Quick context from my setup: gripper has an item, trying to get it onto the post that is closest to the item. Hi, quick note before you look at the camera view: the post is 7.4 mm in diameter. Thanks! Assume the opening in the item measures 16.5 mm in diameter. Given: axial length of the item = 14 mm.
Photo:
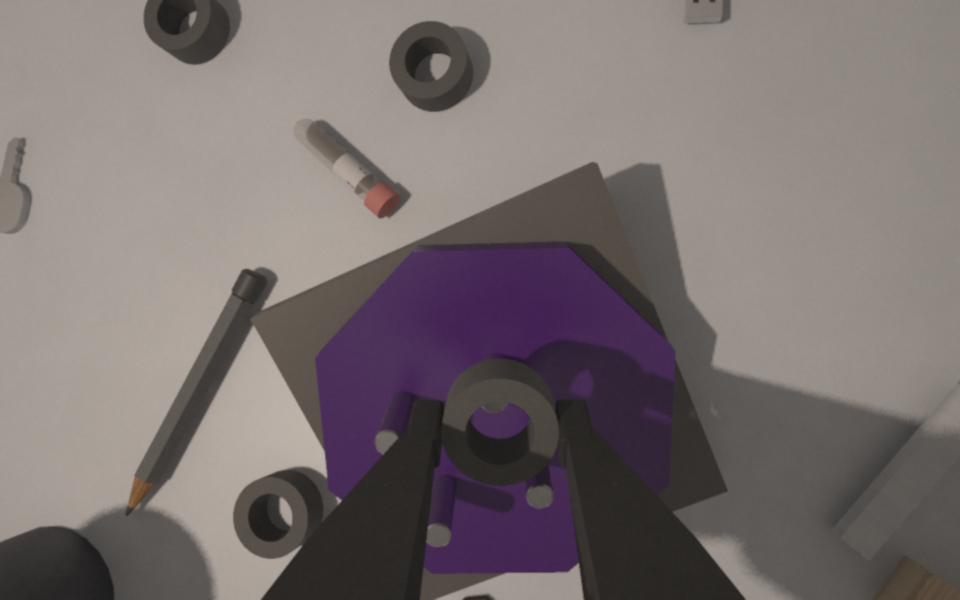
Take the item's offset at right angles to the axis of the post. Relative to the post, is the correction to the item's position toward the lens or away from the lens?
Toward the lens

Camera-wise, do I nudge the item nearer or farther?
nearer

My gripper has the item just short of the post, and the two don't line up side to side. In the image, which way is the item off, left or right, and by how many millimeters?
Right, 1.5 mm
